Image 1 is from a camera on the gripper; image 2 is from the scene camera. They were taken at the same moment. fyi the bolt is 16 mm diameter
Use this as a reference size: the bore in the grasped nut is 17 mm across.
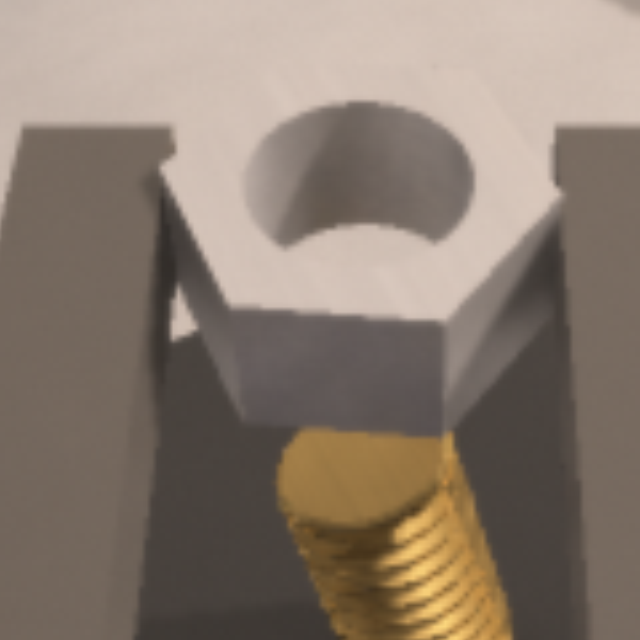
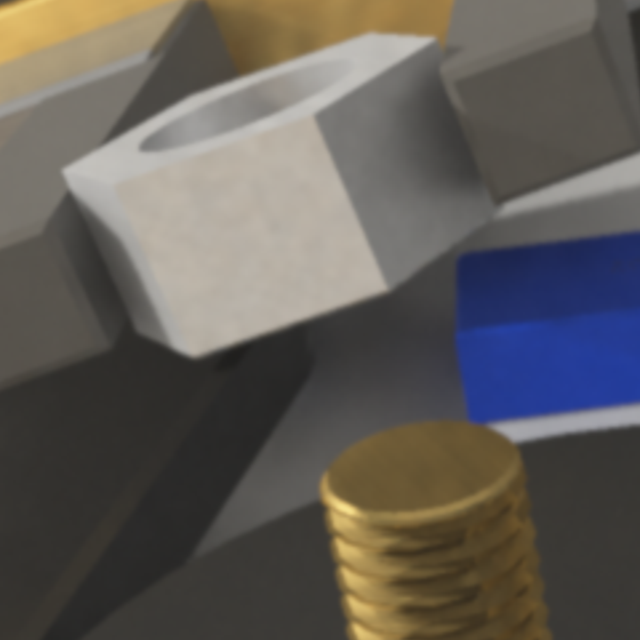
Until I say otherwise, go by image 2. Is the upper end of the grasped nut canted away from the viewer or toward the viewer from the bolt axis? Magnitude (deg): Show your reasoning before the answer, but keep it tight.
If it were straight, the grasped nut would be seen about 66° from end-on
It's seen about 77° from end-on
Its upper end leans 77 - 66 = 11° away from the viewer, so its bottom points toward the viewer
Final answer: away, 11°
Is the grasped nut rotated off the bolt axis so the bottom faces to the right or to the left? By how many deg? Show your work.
Bottom at (321, 272)
10 mm back along its center line: (268, 149)
If it were straight, that would be at (298, 148)
The difference has a component of 30.5 px to the left
At about 13.96 px/mm, that's 30.5 / 13.96 = 2.2 mm
Its upper end leans asin(2.2 / 10) = 13° that way, so its bottom points to the right
Final answer: right, 13°
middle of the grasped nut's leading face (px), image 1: (363, 303)
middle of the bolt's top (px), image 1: (361, 458)
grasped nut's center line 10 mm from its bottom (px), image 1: (359, 214)
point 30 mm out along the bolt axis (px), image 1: (258, 180)
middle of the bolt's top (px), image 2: (420, 465)
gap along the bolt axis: 17.0 mm
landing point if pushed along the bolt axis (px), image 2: (359, 470)
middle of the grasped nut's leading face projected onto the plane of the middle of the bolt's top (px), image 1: (415, 454)
